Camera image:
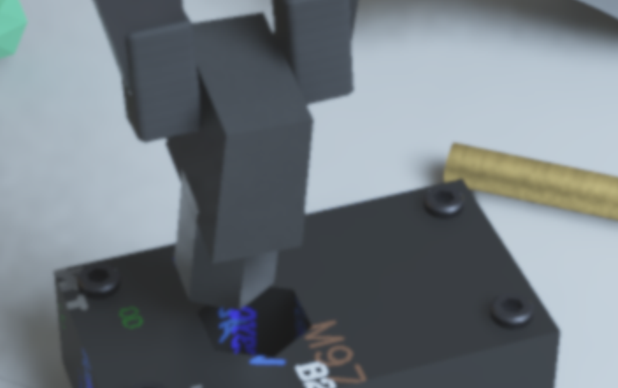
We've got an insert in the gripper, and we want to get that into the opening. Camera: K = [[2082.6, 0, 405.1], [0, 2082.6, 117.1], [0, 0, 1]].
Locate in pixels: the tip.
x=223, y=274
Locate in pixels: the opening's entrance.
x=254, y=319
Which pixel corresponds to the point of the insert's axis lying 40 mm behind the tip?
x=245, y=77
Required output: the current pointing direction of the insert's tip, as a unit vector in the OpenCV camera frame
[-0.13, 0.70, 0.70]
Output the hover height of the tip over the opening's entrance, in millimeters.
5.6 mm
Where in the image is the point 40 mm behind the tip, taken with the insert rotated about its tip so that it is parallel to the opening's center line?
x=217, y=50
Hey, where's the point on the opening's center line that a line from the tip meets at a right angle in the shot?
x=254, y=290
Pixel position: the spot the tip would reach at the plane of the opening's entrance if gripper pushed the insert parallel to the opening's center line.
x=224, y=303
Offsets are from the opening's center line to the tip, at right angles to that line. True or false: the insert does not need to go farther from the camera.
True
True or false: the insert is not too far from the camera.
False
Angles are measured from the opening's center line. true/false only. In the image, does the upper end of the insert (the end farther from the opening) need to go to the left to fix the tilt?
true
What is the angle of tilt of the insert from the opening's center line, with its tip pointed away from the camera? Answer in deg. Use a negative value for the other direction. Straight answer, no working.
+8
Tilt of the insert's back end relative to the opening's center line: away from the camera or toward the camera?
toward
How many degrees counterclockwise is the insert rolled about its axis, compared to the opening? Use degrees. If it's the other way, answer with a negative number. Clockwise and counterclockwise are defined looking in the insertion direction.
0
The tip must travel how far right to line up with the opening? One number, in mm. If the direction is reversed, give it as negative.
+4.4
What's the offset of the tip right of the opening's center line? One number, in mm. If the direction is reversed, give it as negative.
-4.4
